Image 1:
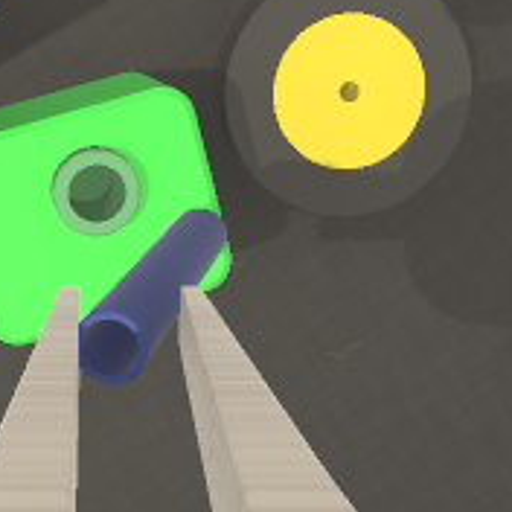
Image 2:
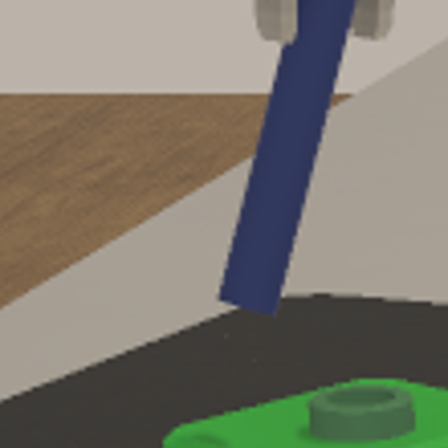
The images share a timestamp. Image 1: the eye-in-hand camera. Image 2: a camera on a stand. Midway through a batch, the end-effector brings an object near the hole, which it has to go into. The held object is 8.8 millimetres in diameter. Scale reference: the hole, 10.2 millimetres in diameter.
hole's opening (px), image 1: [97, 193]
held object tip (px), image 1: [200, 234]
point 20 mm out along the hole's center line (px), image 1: [110, 214]
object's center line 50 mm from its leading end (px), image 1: [132, 319]
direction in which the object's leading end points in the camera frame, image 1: [0.25, -0.20, 0.95]
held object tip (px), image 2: [246, 307]
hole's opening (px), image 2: [360, 397]
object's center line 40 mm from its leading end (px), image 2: [315, 41]
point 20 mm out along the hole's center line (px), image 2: [352, 263]
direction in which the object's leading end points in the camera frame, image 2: [-0.25, 0.97, 0.02]
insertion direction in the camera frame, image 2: [0.08, 0.98, 0.15]
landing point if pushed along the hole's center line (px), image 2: [252, 406]
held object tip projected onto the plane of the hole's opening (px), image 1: [184, 217]
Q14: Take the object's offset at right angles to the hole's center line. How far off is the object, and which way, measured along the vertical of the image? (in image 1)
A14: 4.5 mm toward the bottom
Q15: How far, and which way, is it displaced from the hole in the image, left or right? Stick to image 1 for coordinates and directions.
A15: 15.3 mm right
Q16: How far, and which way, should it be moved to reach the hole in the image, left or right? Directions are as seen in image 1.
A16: 15.3 mm left
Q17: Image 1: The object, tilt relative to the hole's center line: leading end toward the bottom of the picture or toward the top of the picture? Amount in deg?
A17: up, 1°
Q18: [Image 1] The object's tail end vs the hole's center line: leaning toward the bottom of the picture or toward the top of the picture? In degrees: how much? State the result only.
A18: down, 1°
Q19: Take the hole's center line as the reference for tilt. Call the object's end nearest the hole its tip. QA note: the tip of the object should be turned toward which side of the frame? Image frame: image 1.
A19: Left
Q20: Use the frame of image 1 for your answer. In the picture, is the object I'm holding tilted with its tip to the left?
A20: No
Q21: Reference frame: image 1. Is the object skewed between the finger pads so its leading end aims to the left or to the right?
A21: right
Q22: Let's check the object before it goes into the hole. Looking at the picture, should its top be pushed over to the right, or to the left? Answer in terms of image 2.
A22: Left
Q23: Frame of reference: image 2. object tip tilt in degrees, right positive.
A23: -18
